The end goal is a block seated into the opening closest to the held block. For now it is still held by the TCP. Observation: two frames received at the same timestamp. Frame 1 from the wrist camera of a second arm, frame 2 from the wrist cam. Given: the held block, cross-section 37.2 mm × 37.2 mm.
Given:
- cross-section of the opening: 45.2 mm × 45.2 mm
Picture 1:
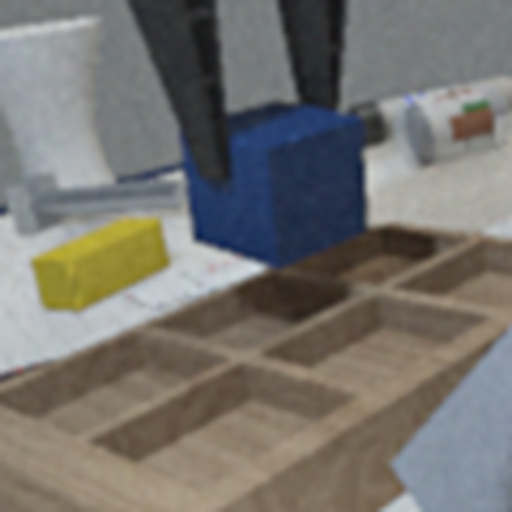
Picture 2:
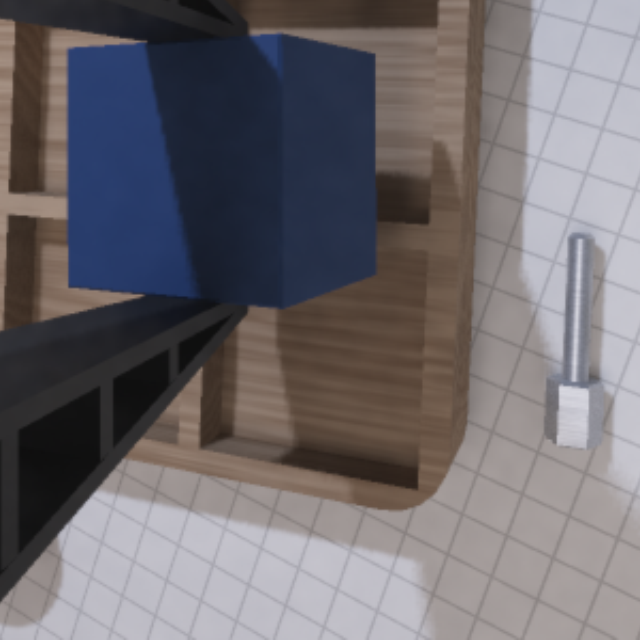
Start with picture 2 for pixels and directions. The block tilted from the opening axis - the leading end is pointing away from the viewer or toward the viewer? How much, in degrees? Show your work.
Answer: If it were straight, the block would be seen about 19° from end-on
It's seen about 27° from end-on
Its tail end leans 27 - 19 = 8° away from the viewer, so its leading end points toward the viewer
Answer: toward, 8°
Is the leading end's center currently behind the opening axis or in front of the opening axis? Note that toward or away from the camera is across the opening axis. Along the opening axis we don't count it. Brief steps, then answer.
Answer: Picture 2: leading end at (278, 163), opening at (318, 102)
Picture 1: leading end at (282, 237), opening at (259, 308)
Let g be the gap along the axis, d the offset away from picture 2's camera, and s the offset downward in picture 2
s ≈ 11.9 mm
In picture 2 it looks 5.2 mm out along the axis: 0.29 g + 0.95 d - 0.11 s = 5.2
In picture 1 it looks 19.5 mm out along the axis: 0.94 g - 0.28 d + 0.18 s = 19.5
Solving: g = 18.8 mm, d = 1.1 mm
Answer: behind
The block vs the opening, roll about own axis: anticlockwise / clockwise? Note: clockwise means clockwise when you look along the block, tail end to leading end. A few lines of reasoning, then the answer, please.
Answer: Across its leading end, its midline runs from (277, 61) to (278, 264)
Matched to the opening, that would run from (281, 61) to (274, 263)
So it's rolled about 2° anticlockwise
Answer: anticlockwise
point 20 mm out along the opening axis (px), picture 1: (247, 245)
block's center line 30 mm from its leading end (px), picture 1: (273, 142)
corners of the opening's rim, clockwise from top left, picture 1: (151, 325), (271, 272), (366, 291), (245, 351)
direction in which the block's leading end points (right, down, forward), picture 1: [0.01, 0.95, 0.32]
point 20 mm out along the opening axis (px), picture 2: (285, 96)
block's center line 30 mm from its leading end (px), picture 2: (188, 168)
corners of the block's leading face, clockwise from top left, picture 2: (191, 66), (373, 56), (374, 271), (192, 257)
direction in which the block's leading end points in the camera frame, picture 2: [0.50, -0.01, 0.86]
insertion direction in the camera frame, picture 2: [0.39, 0.01, 0.92]
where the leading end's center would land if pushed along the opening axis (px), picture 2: (309, 161)
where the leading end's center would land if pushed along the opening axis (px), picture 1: (293, 294)
